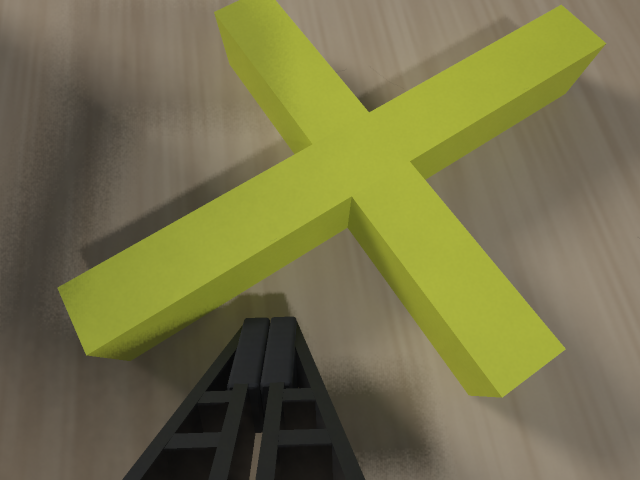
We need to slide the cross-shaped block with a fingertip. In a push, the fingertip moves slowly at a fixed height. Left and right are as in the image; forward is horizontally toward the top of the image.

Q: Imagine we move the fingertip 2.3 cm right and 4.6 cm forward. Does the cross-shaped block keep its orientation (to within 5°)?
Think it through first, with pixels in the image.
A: The push goes from (272, 339) to (362, 166).
In the image, it goes mostly up.
The center of mass is at (357, 173). Projected to the push's height, it's at (356, 180).
The push's line passes through the center of mass.
Pushing up, through the center of mass, slides it with almost no turn.
Answer: Yes
